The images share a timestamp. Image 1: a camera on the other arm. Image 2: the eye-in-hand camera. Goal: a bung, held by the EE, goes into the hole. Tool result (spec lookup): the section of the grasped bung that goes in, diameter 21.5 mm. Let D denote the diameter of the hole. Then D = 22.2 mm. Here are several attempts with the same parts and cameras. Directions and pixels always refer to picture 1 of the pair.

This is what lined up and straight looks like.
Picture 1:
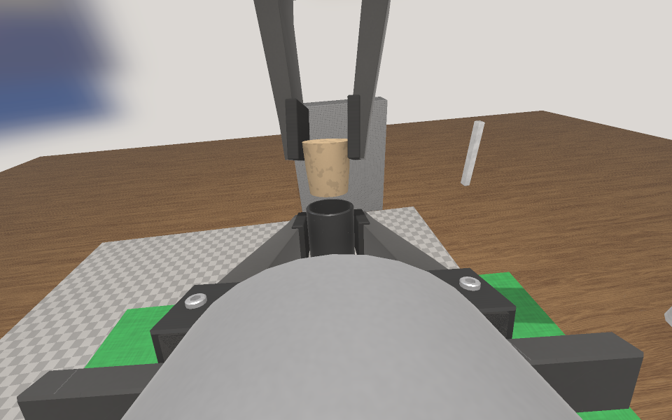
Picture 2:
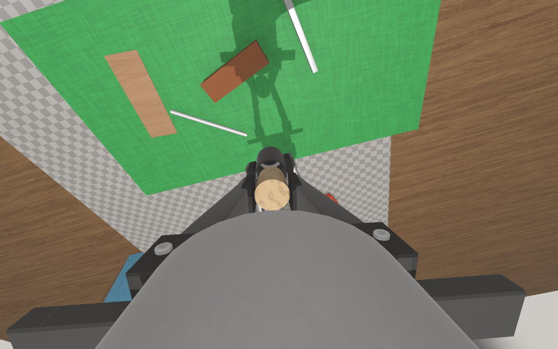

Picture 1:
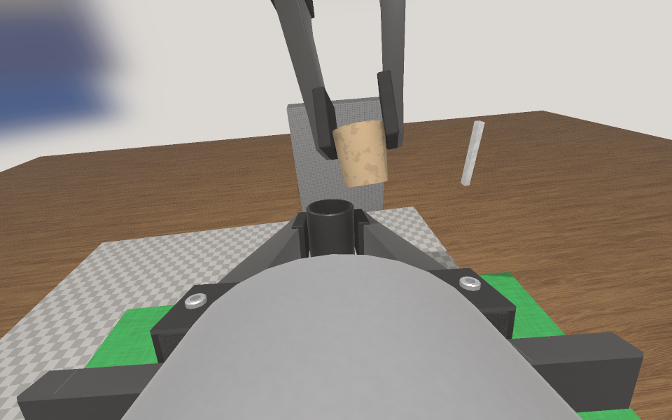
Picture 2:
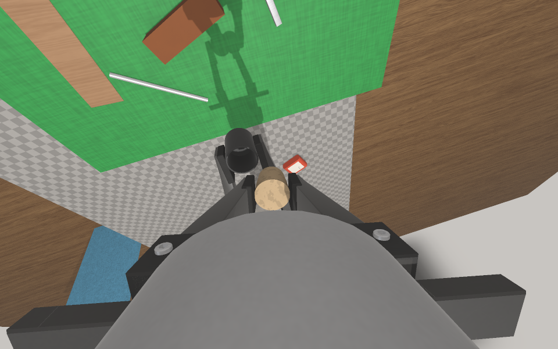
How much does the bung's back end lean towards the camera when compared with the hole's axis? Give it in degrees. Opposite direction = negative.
-13.6
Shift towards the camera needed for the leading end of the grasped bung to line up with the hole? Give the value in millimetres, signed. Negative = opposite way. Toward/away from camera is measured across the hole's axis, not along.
-12
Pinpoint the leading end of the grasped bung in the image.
[366, 184]
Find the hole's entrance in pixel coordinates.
[329, 206]

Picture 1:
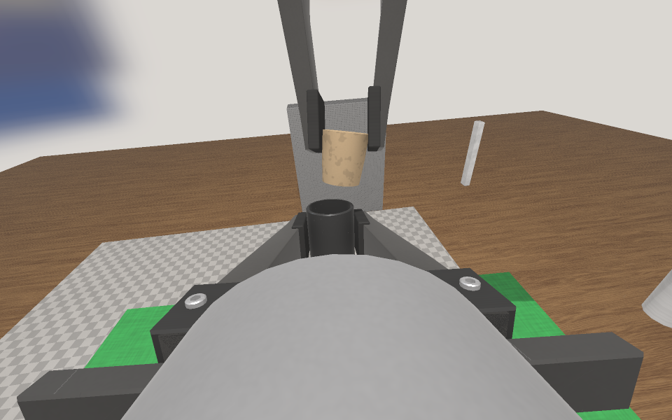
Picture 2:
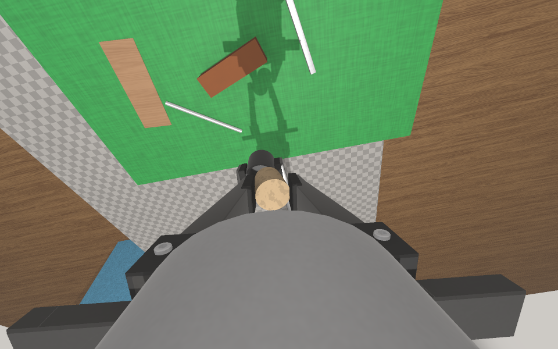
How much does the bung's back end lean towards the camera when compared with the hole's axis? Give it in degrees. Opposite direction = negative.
-1.3
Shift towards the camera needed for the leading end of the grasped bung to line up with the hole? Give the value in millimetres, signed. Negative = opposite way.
4
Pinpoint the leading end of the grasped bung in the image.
[340, 181]
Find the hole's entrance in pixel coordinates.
[329, 206]

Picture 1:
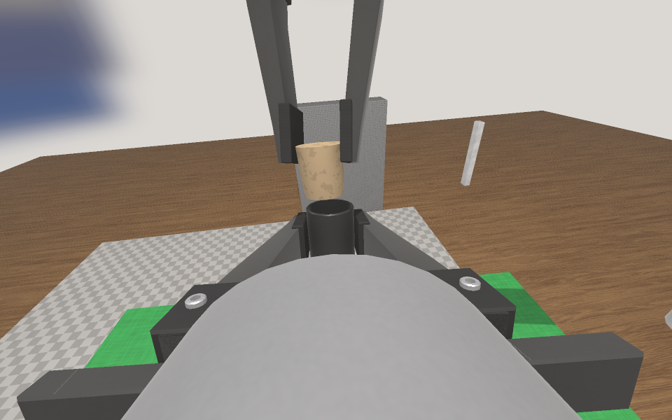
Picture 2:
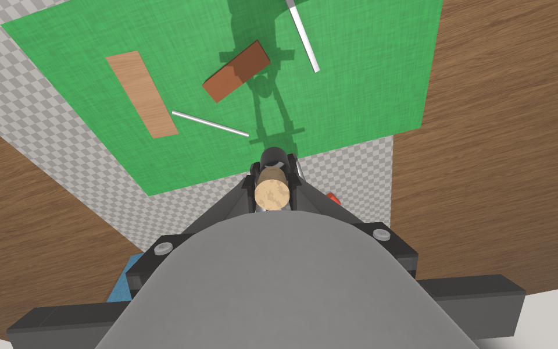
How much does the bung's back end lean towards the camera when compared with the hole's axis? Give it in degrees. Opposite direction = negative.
-0.5
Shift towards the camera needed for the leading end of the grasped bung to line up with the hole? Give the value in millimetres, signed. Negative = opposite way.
1
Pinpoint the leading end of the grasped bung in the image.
[324, 194]
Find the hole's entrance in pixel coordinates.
[329, 206]
